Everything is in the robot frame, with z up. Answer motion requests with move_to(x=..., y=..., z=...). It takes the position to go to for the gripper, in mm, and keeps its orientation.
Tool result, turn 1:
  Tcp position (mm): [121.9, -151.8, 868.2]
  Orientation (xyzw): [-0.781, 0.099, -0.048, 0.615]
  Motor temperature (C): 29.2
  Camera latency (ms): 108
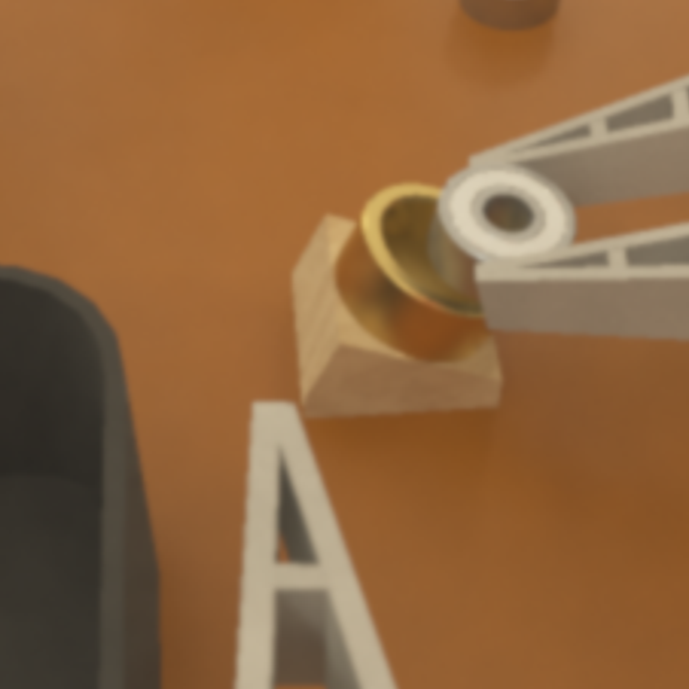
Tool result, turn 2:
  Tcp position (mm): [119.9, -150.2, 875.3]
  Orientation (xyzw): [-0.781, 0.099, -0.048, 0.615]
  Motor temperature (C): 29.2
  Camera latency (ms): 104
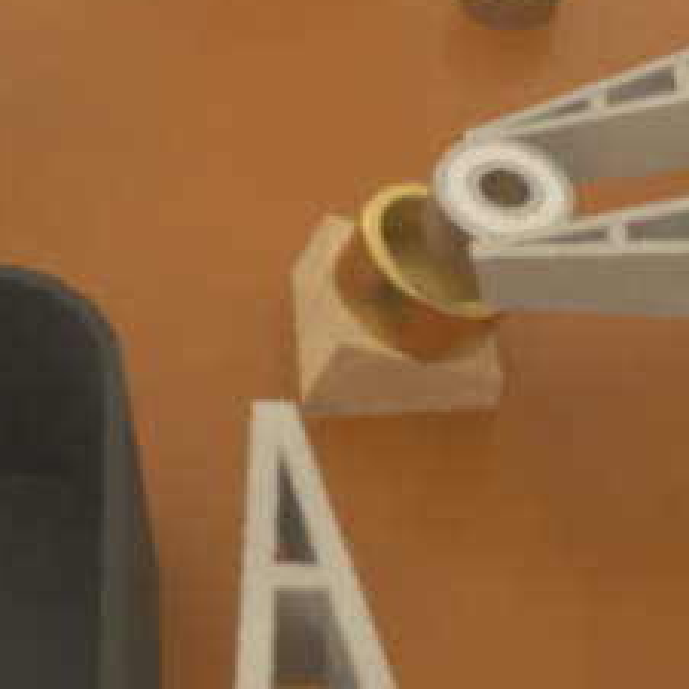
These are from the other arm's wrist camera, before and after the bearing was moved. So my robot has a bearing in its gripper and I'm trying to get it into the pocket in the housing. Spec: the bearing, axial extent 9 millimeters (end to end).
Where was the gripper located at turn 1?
[121.9, -151.8, 868.2]
